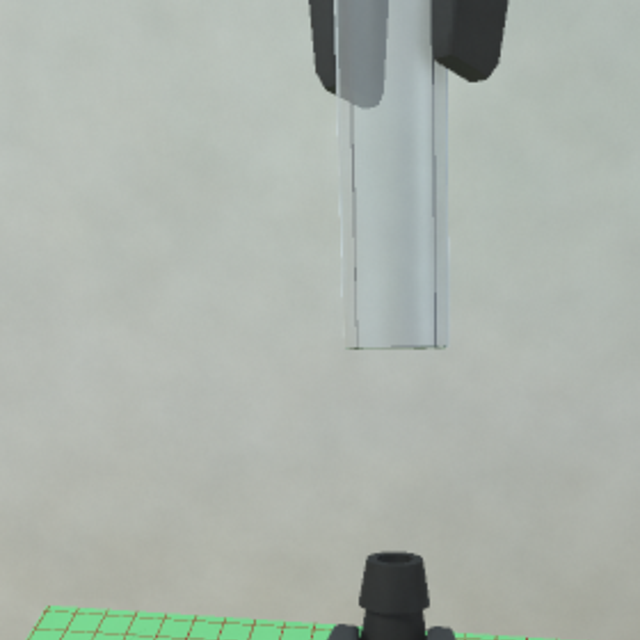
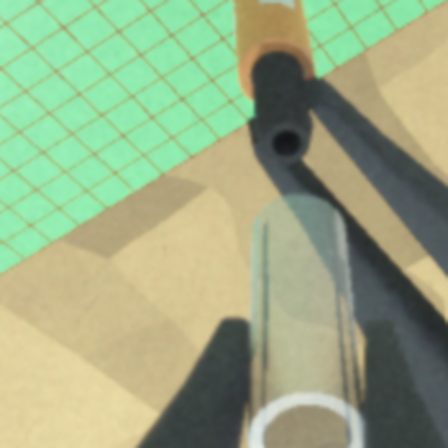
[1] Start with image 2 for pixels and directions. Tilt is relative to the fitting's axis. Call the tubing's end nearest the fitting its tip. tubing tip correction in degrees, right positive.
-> -2.7
